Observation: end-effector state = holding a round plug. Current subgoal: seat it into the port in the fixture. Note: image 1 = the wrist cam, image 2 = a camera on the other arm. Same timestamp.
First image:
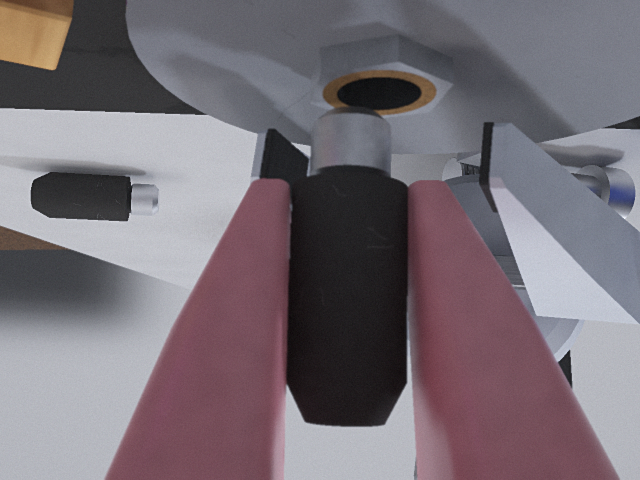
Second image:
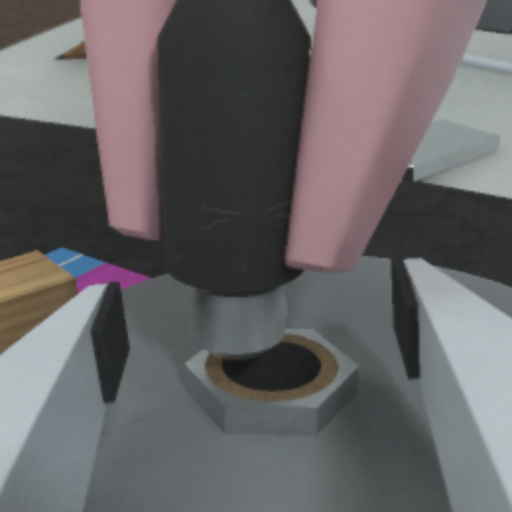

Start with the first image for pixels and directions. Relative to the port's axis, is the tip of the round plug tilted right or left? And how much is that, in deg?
1° right

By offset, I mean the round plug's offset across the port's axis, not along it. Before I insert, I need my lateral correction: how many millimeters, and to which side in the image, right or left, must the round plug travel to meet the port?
5.2 mm, right

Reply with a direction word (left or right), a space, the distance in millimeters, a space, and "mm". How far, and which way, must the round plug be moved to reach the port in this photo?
right 5.2 mm

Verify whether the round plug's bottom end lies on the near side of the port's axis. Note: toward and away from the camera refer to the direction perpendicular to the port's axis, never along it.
No

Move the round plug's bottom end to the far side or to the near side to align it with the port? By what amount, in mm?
1.5 mm to the near side
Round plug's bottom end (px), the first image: [351, 116]
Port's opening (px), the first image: [379, 94]
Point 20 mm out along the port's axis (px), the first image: [379, 198]
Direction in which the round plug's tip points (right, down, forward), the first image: [0.03, -0.98, 0.20]
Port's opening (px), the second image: [271, 364]
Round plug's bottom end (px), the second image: [237, 343]
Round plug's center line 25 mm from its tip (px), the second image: [235, 193]
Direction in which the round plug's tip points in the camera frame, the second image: [-0.01, 0.89, 0.46]
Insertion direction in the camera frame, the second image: [-0.03, 0.88, 0.47]
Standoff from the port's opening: 3.8 mm
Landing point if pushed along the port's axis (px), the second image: [238, 363]
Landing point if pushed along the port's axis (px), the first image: [351, 97]

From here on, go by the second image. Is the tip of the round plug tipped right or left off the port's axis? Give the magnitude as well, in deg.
1° right

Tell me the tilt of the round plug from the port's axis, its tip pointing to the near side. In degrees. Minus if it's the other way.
1
